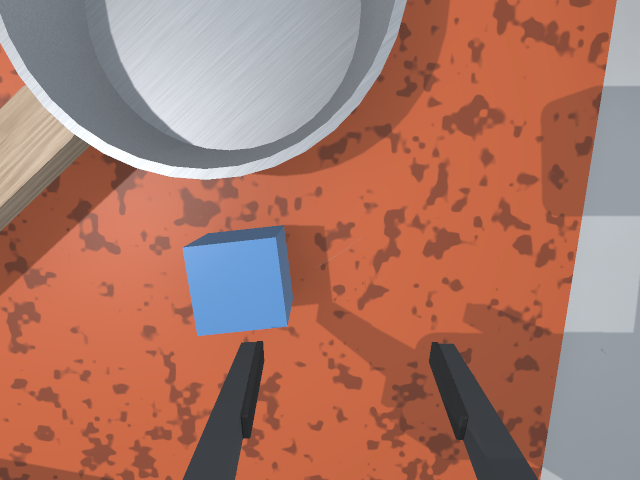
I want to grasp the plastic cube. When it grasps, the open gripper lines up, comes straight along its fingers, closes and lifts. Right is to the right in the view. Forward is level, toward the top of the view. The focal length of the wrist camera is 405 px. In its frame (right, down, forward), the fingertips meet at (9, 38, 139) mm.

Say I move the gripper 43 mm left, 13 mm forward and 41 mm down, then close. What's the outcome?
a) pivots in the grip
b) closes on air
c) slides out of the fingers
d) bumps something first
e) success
e

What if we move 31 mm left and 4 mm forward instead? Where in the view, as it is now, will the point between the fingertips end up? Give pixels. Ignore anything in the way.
(256, 338)

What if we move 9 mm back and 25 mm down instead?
(342, 343)

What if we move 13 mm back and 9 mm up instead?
(348, 400)

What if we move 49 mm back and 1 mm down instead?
(345, 475)
